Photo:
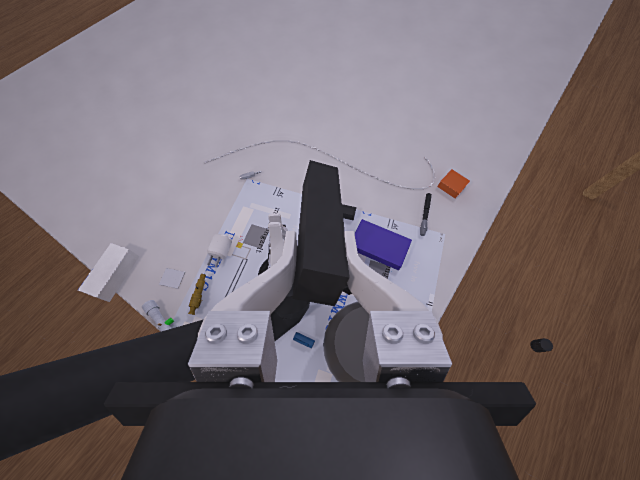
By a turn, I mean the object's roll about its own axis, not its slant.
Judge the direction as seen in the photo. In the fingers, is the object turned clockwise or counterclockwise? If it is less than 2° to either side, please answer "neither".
clockwise
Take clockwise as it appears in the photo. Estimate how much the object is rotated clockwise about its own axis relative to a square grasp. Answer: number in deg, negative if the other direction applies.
16.0
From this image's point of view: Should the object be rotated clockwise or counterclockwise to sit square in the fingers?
counterclockwise
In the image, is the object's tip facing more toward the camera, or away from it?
away
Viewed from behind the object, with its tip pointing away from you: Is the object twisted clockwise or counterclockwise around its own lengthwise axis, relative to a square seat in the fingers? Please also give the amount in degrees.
16.0° clockwise
